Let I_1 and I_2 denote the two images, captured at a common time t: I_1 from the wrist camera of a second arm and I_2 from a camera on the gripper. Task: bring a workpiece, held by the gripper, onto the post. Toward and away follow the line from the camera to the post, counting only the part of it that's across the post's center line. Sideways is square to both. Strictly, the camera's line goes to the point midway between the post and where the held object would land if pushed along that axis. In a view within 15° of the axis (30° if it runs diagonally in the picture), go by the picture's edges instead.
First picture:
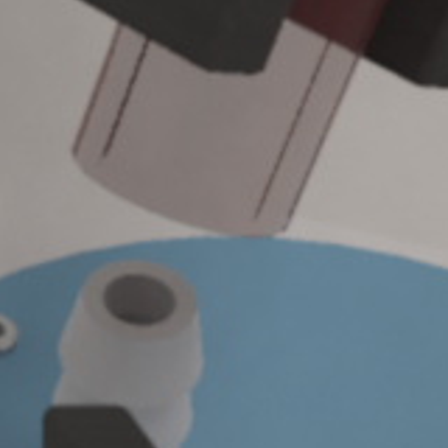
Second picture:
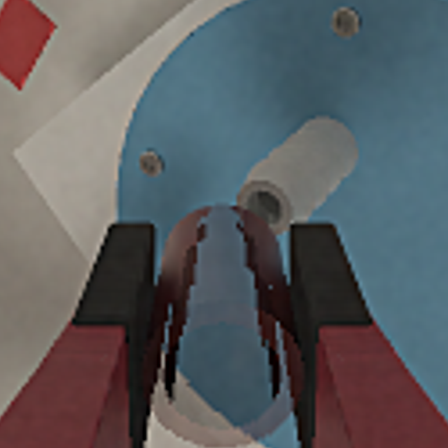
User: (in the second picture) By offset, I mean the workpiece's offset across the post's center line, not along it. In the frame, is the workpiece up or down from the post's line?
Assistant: It's down from the line in the frame.
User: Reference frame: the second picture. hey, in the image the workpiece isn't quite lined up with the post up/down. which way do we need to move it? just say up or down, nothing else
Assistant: up
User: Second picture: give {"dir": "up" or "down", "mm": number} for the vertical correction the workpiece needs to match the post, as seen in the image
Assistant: {"dir": "up", "mm": 1.5}
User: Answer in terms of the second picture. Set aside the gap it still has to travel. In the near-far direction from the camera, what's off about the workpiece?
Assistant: It's too far from the camera.
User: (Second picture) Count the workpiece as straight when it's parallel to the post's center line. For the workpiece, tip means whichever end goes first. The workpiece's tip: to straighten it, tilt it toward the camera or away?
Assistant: Toward, by 24°.
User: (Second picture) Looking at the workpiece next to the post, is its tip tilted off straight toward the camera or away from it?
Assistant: Its tip is tilted off away from the camera.
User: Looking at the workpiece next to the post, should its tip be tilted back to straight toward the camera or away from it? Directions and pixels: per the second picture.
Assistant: Its tip should be tilted back toward the camera.
